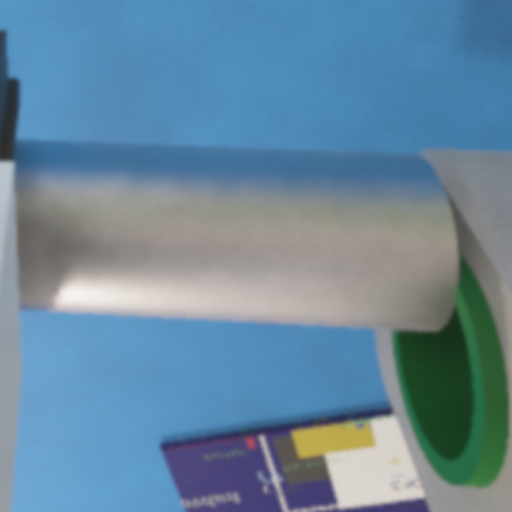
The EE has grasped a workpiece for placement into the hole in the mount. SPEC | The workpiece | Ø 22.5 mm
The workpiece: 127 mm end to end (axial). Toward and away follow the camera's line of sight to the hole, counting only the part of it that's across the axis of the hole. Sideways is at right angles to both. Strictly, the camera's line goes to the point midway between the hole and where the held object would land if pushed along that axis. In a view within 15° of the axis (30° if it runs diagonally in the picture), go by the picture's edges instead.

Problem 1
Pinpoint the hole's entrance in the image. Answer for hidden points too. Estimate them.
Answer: (430, 355)

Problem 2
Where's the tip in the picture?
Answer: (419, 239)

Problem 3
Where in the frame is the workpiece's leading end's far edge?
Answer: (390, 243)

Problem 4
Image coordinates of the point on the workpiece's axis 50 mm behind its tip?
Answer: (53, 222)

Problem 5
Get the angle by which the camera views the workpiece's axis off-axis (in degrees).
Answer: 69°

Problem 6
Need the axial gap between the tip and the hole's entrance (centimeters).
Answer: 0.0 cm

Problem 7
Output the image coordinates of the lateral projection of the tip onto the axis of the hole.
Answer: (429, 355)

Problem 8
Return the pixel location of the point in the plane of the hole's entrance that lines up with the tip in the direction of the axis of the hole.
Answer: (420, 239)

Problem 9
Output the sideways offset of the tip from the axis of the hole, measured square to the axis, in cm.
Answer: 1.4 cm
